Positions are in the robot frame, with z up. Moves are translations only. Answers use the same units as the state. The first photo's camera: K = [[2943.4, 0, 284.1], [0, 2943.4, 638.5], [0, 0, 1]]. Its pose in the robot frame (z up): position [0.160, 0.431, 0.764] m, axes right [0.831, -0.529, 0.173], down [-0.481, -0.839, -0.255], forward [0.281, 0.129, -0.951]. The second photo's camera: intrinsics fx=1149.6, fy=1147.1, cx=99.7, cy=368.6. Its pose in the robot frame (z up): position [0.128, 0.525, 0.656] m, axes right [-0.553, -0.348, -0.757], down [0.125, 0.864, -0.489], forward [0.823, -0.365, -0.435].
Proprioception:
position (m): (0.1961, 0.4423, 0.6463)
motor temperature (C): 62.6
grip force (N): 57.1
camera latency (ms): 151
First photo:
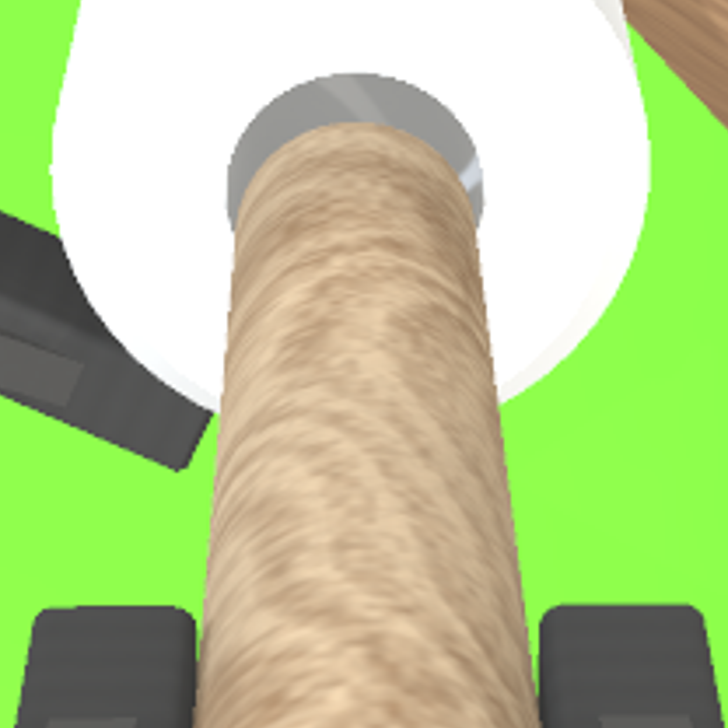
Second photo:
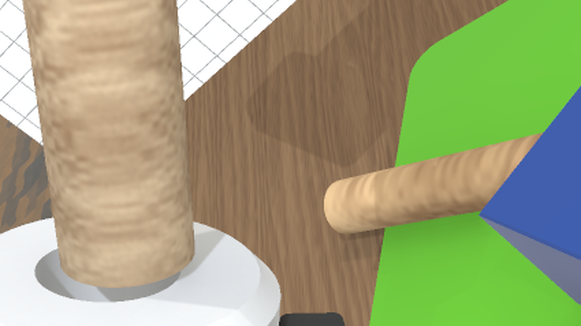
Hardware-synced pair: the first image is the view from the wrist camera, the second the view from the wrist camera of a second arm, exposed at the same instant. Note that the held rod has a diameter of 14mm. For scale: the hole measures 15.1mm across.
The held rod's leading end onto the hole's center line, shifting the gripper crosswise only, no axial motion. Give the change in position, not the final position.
(0.0005, 0.0015, 0.0016)
